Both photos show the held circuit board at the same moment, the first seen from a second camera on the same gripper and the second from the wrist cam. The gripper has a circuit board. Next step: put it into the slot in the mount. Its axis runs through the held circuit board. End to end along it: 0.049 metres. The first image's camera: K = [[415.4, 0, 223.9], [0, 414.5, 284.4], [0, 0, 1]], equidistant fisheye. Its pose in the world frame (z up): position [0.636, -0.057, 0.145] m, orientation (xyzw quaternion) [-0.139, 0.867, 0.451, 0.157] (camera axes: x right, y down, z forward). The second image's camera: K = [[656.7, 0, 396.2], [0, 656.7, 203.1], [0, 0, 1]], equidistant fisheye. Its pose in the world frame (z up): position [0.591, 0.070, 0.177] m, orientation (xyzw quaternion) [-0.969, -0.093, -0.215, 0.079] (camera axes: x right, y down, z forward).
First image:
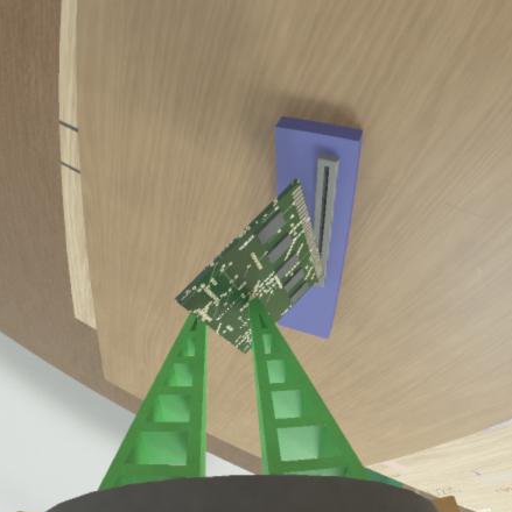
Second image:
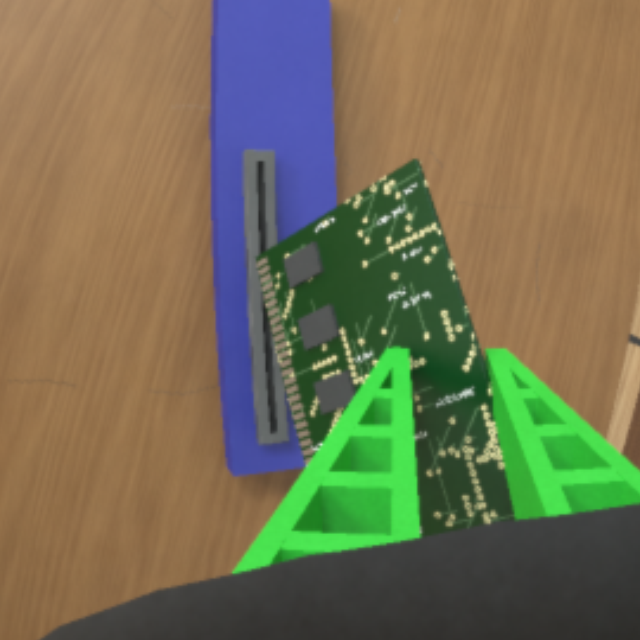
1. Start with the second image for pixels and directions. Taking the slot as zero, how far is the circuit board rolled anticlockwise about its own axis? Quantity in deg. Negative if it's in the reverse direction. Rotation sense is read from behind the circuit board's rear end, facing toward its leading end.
0
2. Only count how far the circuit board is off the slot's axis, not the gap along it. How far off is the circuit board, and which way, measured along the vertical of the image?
23.2 mm toward the bottom
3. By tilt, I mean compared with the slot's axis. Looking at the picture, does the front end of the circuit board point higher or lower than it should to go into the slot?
lower
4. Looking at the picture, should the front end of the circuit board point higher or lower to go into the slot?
higher
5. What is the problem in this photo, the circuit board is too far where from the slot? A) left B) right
A
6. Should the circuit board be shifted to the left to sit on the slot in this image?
No
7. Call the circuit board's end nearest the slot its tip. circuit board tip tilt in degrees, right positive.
-26
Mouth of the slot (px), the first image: (321, 232)
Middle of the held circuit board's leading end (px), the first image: (313, 235)
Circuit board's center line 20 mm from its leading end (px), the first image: (275, 274)
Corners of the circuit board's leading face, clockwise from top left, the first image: (296, 180), (301, 183), (323, 272), (321, 269)
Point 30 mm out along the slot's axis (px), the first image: (302, 281)
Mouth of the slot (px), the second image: (265, 297)
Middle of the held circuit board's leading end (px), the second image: (291, 405)
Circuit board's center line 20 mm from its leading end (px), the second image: (356, 381)
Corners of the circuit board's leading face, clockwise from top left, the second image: (255, 263), (261, 263), (334, 553), (329, 555)
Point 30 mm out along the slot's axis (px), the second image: (299, 301)
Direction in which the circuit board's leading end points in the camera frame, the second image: [-0.74, 0.43, 0.51]
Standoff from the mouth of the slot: 26.2 mm
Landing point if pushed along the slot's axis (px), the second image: (262, 387)
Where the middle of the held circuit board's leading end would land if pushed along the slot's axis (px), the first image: (330, 192)
